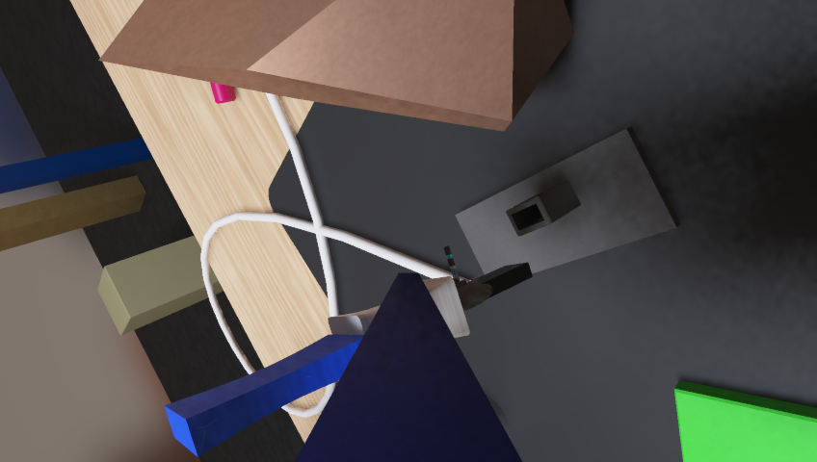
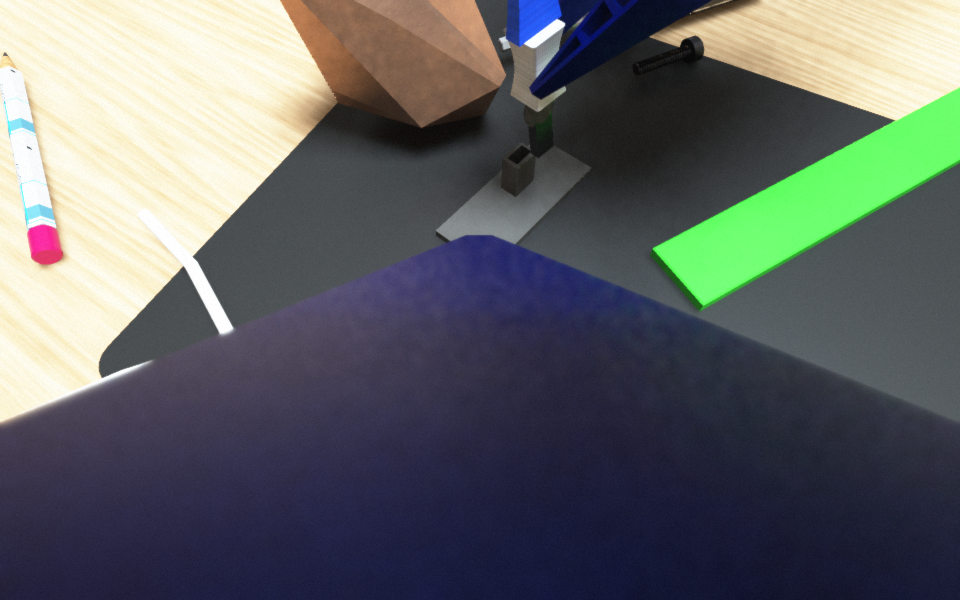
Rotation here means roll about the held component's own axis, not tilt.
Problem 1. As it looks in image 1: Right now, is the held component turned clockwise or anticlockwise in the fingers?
Anticlockwise
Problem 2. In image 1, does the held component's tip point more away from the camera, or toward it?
Away
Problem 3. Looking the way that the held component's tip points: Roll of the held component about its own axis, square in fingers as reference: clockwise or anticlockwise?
Anticlockwise
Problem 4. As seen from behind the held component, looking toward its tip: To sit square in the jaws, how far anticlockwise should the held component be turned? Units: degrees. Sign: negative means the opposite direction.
-28
